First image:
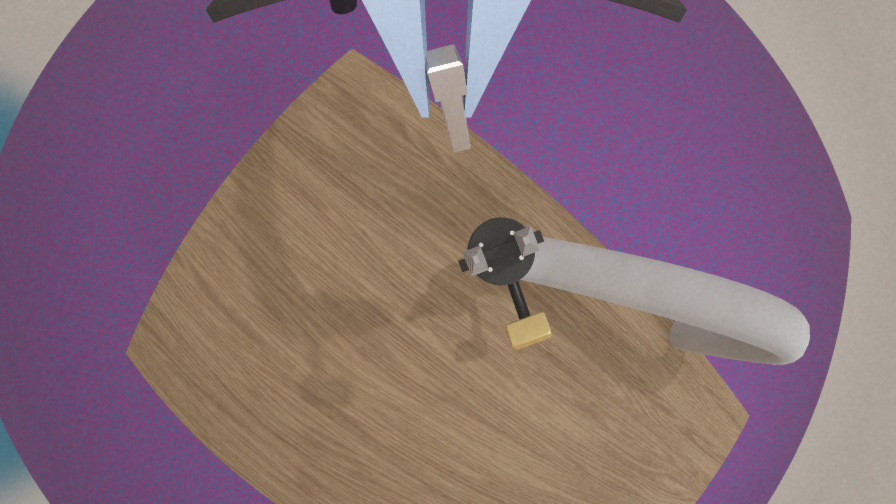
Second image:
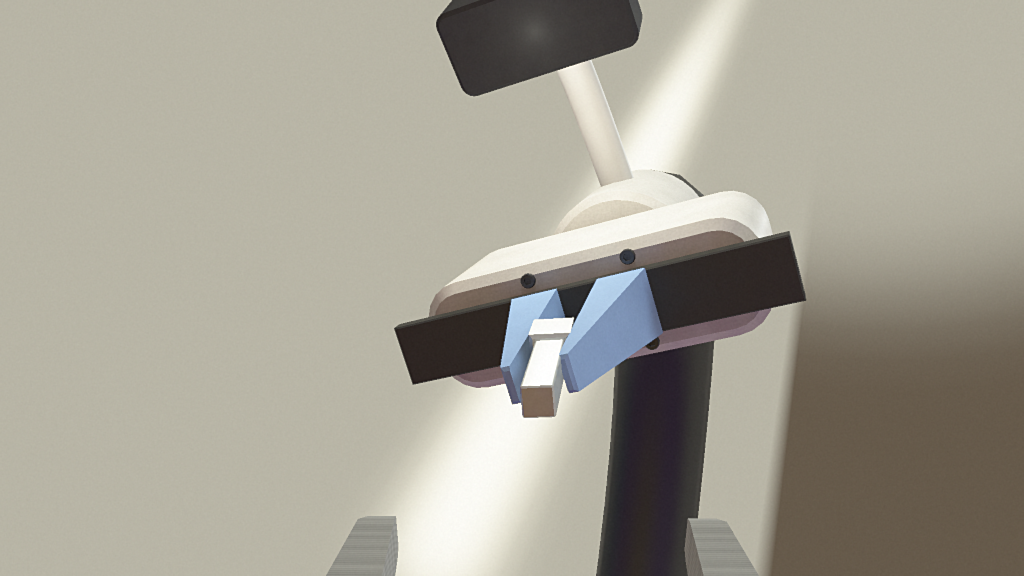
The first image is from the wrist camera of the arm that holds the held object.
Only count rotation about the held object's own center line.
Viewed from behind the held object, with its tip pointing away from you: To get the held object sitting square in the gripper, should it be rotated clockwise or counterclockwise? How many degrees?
12° clockwise
